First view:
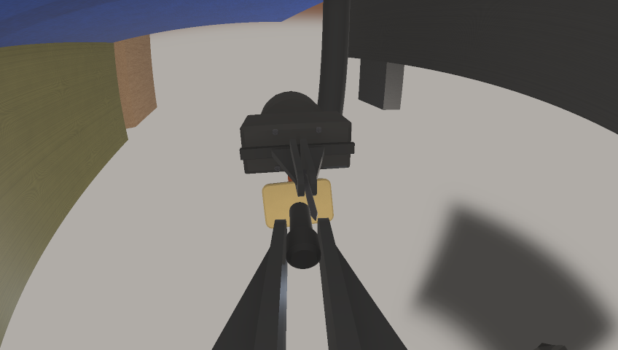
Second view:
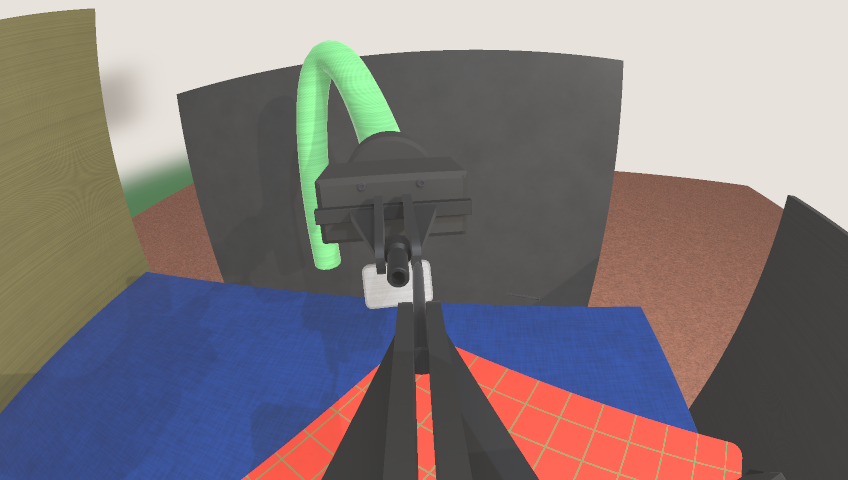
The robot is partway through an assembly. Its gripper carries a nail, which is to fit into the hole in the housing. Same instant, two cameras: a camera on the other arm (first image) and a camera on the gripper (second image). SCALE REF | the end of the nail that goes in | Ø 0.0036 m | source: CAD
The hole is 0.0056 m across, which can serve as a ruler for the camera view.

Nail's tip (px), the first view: (315, 220)
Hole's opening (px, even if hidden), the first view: (299, 210)
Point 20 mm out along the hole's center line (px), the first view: (297, 188)
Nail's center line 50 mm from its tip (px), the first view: (304, 175)
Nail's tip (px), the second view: (417, 261)
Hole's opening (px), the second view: (398, 278)
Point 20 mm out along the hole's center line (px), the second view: (399, 308)
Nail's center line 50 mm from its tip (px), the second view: (421, 361)
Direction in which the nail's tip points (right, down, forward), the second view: [-0.04, -0.40, 0.92]
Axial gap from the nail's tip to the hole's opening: 4.6 mm
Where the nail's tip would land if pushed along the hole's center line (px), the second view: (416, 256)
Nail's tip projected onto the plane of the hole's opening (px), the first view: (316, 226)
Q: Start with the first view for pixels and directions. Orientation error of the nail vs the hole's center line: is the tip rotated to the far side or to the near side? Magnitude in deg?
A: Far side, 0.6°
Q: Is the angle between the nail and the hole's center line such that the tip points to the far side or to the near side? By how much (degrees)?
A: Far side, 0.6°
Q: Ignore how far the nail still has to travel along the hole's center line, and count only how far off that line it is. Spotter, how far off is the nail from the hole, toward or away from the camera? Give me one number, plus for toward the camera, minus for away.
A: -9.2 mm
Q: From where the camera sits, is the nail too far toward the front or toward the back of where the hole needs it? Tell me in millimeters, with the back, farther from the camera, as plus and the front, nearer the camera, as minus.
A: +9.2 mm
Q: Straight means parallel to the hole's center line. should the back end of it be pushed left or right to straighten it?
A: right
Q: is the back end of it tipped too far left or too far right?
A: left
